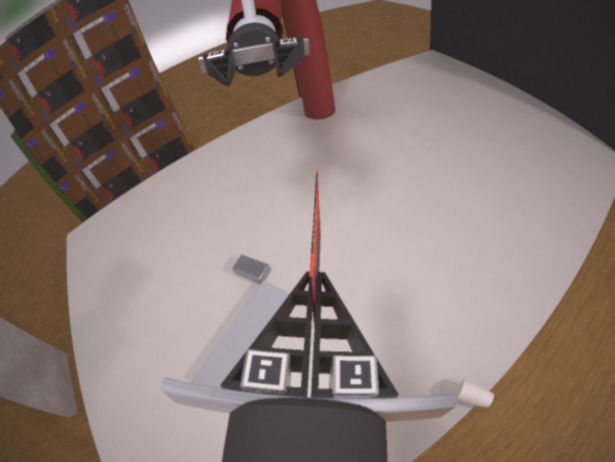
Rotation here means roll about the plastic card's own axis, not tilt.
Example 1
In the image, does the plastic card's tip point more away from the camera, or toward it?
away
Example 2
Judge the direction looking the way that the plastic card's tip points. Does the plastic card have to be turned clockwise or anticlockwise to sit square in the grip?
clockwise
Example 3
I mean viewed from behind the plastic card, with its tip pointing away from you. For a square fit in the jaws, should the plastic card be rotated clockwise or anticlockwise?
clockwise
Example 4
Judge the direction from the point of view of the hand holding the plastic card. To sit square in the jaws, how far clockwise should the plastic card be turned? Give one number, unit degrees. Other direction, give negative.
4
